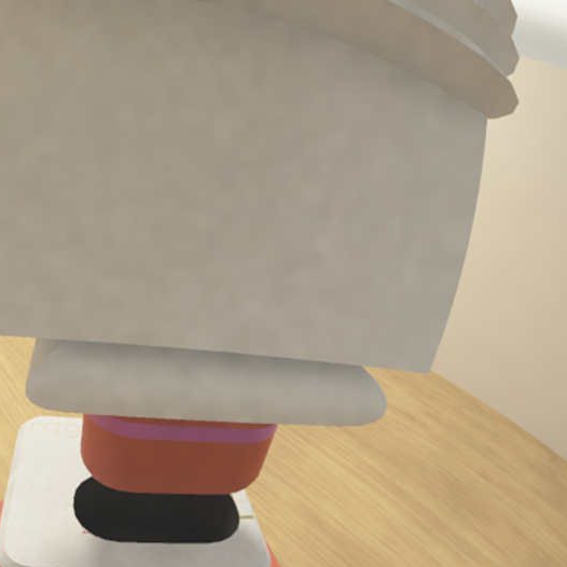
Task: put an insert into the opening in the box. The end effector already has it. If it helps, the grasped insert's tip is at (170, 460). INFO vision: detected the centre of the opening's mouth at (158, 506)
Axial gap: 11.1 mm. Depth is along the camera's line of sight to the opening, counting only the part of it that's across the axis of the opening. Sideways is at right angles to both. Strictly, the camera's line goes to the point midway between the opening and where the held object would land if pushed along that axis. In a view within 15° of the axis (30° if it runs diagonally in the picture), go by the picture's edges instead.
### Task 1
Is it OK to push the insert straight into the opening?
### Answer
Yes. It's lined up and straight, so push it straight in.
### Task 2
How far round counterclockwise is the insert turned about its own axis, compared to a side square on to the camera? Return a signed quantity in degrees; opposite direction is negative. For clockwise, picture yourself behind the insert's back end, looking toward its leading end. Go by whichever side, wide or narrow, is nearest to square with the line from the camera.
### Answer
18
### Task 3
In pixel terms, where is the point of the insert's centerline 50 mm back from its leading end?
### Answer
(227, 134)
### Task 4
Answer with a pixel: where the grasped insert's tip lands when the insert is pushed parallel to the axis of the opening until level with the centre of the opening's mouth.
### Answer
(158, 507)
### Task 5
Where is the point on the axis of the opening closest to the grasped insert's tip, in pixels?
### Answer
(171, 459)
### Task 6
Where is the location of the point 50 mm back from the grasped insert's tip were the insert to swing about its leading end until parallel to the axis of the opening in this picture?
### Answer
(230, 135)
